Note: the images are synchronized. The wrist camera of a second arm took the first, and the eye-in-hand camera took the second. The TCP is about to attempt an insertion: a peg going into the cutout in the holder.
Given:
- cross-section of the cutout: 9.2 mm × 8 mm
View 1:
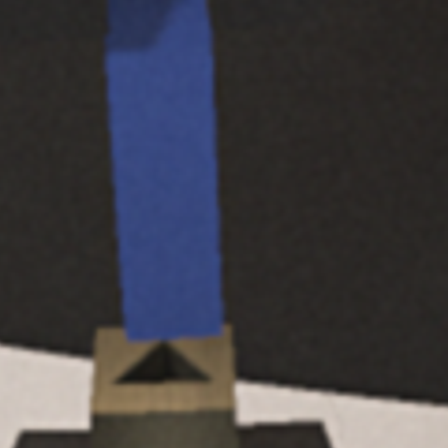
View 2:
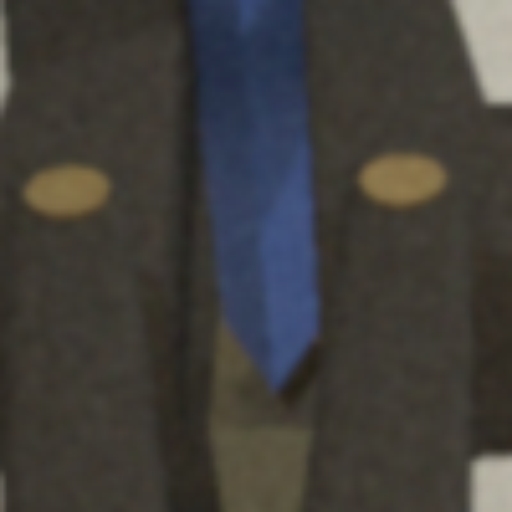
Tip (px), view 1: (172, 325)
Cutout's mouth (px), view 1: (163, 366)
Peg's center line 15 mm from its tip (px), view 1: (164, 179)
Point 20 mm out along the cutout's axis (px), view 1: (151, 174)
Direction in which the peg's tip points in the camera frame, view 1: [0.02, 0.95, 0.30]
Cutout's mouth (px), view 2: (290, 361)
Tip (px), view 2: (274, 344)
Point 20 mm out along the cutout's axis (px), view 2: (279, 228)
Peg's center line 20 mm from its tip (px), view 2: (262, 207)
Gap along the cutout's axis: 4 mm
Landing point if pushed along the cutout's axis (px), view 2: (277, 369)
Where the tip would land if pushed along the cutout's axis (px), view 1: (175, 361)

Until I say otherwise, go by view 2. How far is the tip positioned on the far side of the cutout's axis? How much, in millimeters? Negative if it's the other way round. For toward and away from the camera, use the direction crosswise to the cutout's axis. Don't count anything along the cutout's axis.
-1

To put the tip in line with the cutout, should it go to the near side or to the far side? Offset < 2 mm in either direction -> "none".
none

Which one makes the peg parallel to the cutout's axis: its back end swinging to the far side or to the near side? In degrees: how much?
0°

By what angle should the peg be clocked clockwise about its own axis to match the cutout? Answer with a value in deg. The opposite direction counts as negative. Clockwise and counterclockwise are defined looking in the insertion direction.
3
